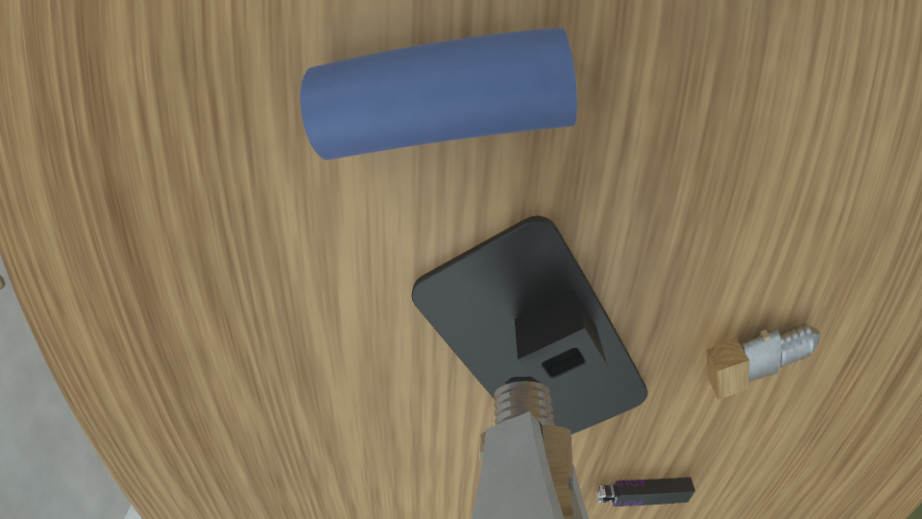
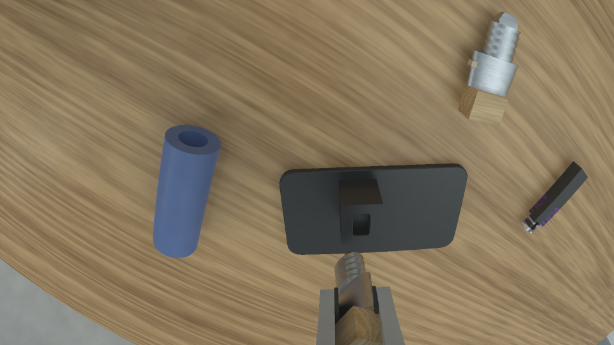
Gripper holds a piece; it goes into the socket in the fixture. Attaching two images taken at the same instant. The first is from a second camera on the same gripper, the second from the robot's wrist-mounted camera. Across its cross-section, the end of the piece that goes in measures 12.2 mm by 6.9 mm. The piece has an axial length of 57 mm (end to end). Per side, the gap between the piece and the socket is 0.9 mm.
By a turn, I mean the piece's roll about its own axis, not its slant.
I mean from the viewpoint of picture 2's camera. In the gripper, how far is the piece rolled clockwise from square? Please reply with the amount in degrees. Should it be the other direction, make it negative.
30
